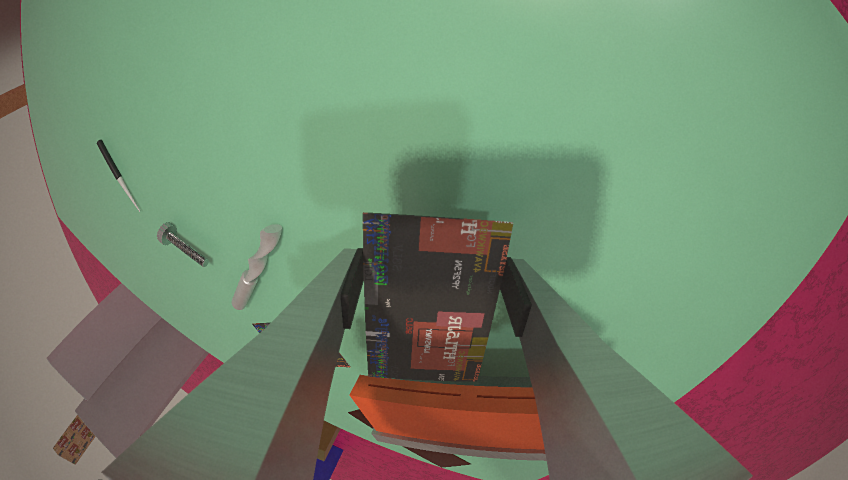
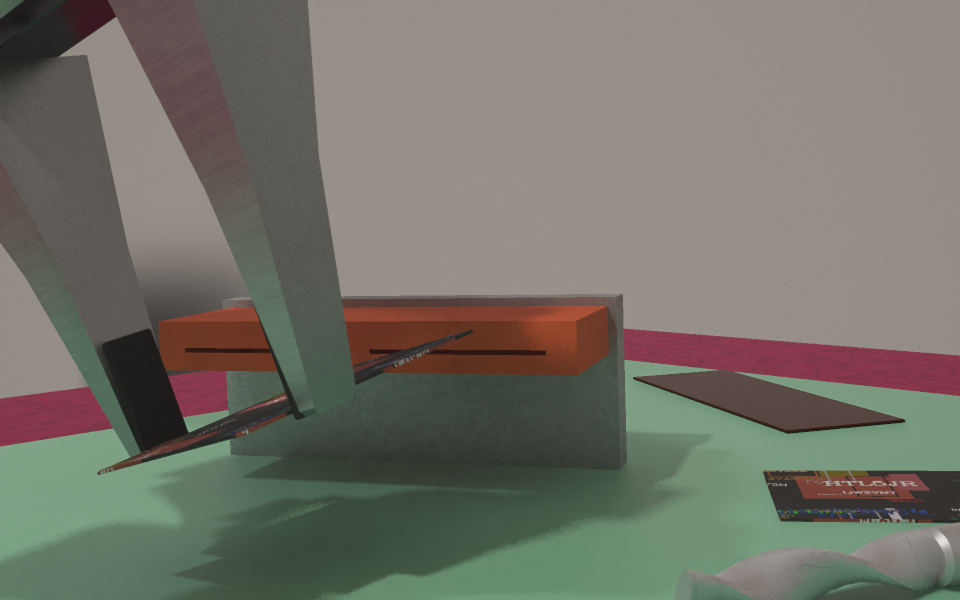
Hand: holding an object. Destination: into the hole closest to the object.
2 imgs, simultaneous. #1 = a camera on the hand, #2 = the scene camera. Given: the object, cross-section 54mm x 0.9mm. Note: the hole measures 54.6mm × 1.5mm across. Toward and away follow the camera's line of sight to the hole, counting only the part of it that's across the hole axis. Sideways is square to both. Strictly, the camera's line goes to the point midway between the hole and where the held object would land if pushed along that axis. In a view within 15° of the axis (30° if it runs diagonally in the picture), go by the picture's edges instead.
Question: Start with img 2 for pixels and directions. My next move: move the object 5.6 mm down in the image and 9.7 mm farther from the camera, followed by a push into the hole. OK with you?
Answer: No. That move goes the wrong way. Tilt the object's rear end 19 degrees closer to the camera, pivoting on its tip. Turn it 17 degrees clockwise, as seen from its rear end. Shift the object 5.6 mm down in the image and 9.7 mm closer to the camera. Then push it straight in.
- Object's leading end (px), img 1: (422, 379)
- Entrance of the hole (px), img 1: (411, 390)
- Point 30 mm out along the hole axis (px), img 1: (394, 356)
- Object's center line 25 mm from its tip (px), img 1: (426, 344)
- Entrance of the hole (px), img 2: (455, 352)
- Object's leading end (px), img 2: (401, 352)
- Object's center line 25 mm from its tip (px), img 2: (343, 377)
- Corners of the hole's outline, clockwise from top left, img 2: (371, 349), (543, 350), (543, 355), (372, 354)
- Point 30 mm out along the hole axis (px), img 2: (419, 367)
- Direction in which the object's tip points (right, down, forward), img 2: [0.56, -0.23, 0.80]
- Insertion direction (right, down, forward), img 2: [0.30, -0.09, 0.95]
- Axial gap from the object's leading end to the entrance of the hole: 14.8 mm
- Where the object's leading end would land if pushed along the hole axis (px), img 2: (419, 345)
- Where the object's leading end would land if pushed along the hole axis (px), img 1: (430, 395)
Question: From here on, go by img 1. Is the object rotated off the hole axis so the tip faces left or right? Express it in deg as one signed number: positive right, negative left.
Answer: -18
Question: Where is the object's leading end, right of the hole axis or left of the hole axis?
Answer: Right
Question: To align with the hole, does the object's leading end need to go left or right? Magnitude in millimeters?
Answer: 7.6 mm left
